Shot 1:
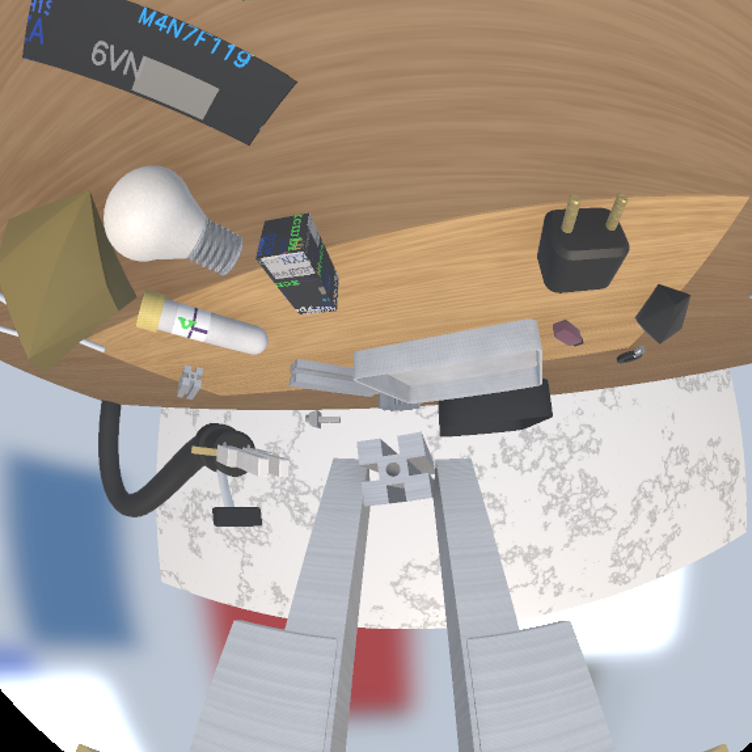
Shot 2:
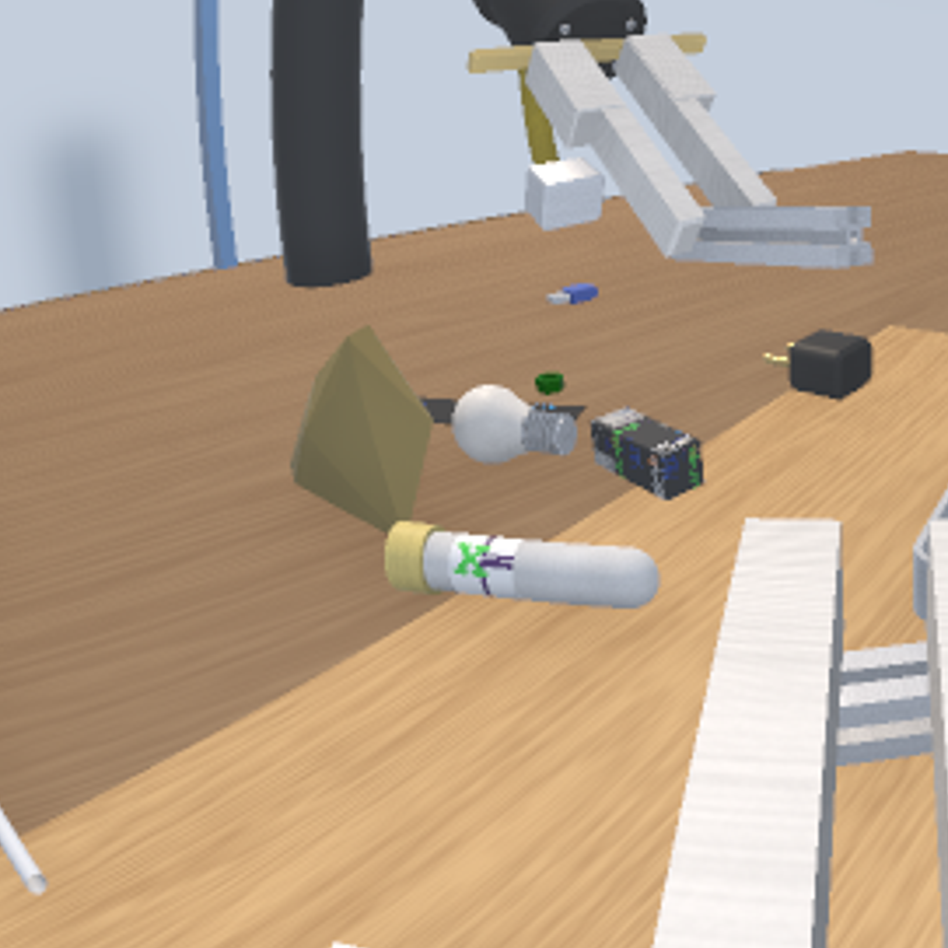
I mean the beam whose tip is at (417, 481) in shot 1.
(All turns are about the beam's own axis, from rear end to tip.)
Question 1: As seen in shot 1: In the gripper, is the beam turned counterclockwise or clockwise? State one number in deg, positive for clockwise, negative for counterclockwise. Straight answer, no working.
-8
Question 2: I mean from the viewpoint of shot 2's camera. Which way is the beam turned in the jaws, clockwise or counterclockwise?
Clockwise
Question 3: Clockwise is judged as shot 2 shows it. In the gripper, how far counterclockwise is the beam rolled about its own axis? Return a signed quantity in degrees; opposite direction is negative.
-8
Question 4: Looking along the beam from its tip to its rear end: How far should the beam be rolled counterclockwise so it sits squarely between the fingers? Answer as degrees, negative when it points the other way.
+8
